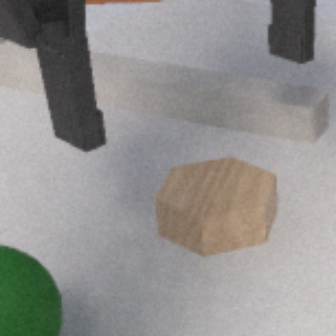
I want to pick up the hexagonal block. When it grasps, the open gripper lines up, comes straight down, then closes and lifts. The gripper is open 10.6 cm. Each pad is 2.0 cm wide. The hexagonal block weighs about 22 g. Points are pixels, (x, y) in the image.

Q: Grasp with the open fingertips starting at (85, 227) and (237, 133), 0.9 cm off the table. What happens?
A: A finger catches its edge, and pushes it aside.
